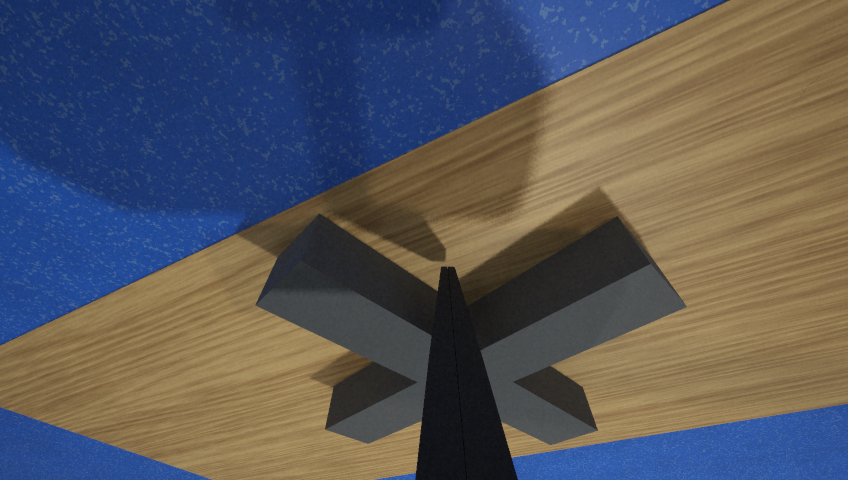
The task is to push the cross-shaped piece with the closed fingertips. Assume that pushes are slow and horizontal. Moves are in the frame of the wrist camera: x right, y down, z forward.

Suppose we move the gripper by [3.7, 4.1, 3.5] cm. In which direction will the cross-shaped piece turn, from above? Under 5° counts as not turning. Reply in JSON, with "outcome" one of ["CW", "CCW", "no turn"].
{"outcome": "CW"}

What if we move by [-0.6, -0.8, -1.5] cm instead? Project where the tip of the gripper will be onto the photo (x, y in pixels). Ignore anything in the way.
[432, 252]

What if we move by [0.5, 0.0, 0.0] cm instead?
[460, 271]
